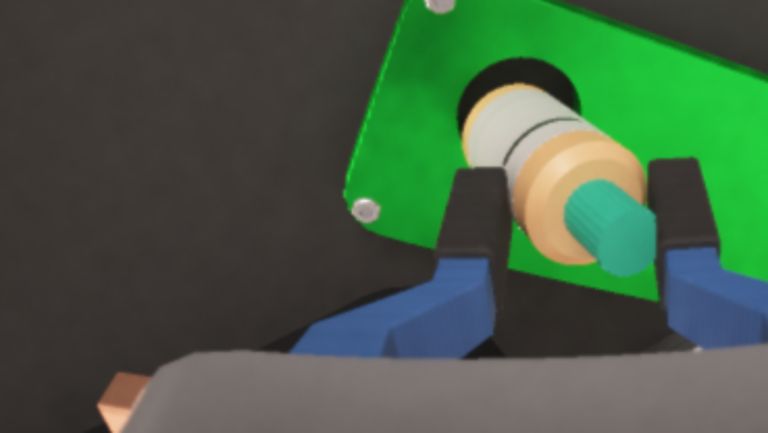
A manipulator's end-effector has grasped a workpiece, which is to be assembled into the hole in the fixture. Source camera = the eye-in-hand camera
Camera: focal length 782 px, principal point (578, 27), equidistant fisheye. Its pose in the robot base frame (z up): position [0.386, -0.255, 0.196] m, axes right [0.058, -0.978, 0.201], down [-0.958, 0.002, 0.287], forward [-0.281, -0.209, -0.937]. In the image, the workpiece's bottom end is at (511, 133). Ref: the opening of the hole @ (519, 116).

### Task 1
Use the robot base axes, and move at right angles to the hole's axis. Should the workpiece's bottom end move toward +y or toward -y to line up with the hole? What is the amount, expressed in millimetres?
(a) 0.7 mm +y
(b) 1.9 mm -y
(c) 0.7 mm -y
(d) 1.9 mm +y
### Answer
b

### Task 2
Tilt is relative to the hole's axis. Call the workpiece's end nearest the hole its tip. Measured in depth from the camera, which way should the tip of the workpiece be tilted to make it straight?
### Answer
Toward the camera

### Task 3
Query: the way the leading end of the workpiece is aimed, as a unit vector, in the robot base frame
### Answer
[-0.10, 0.21, -0.97]

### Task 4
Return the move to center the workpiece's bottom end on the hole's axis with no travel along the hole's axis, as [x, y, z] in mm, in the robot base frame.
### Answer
[2.3, -1.9, 0.0]

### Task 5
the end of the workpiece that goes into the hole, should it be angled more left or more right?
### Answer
right

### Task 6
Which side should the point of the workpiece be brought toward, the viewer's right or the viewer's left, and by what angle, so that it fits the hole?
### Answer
The viewer's right, 13.1°

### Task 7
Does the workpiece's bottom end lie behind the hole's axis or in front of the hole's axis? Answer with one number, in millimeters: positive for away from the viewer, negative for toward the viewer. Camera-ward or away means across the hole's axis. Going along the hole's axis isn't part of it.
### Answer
1.6

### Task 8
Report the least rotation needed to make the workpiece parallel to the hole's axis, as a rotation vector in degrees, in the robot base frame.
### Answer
[-12, -6, 0]
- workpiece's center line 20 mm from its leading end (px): (550, 169)
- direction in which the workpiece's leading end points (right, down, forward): [-0.40, -0.18, 0.90]
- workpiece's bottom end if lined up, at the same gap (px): (521, 121)
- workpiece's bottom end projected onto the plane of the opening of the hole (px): (509, 127)
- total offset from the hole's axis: 3.0 mm
